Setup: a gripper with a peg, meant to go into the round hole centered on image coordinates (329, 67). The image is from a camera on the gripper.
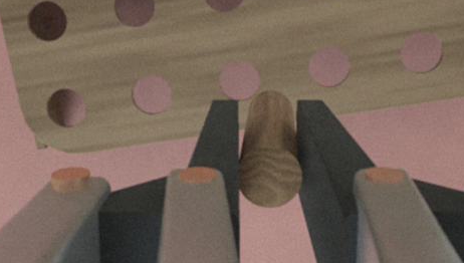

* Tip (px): (270, 112)
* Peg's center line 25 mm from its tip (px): (270, 137)
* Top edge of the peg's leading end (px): (270, 90)
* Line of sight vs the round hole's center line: 10 degrees
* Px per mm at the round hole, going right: 3.1
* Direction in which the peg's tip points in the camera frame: [0.06, -0.16, 0.99]
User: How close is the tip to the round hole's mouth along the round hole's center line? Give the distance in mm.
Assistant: Hard to tell from nearly end-on: probably 26 to 46 mm. A look from the side would help.
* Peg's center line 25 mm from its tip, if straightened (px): (270, 137)
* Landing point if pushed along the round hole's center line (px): (271, 87)
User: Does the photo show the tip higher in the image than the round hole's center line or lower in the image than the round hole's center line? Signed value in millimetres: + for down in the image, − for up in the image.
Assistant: 6.8
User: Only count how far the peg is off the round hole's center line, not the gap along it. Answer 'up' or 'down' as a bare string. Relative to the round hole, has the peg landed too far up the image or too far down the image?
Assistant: down
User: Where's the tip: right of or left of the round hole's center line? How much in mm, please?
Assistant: 18.5 mm left
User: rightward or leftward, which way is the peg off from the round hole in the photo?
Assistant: leftward
